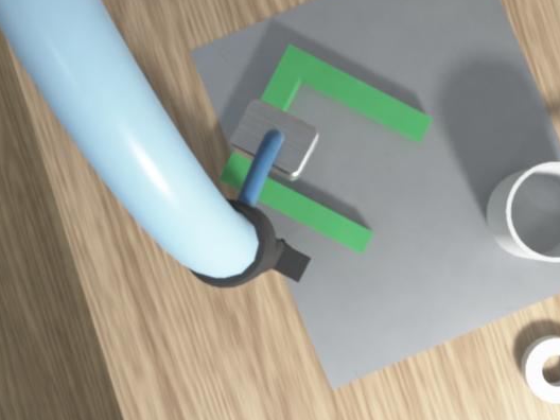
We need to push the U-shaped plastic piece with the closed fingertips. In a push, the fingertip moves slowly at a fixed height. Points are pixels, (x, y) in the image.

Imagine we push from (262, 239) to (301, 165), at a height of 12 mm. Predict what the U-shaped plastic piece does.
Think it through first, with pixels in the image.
In the image, it goes mostly up.
The center of mass is at (311, 142).
The push's line passes through the center of mass.
Pushing up, through the center of mass, slides it with almost no turn.
Answer: It slides along with almost no turn.
